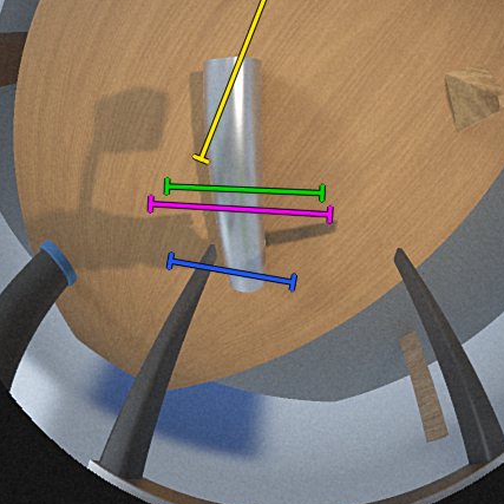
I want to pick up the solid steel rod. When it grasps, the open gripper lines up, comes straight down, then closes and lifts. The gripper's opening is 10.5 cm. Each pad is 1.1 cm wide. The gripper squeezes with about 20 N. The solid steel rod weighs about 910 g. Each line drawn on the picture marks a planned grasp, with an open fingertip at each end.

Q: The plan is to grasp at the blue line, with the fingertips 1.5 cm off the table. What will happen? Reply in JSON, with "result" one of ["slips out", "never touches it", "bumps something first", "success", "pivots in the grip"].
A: {"result": "pivots in the grip"}
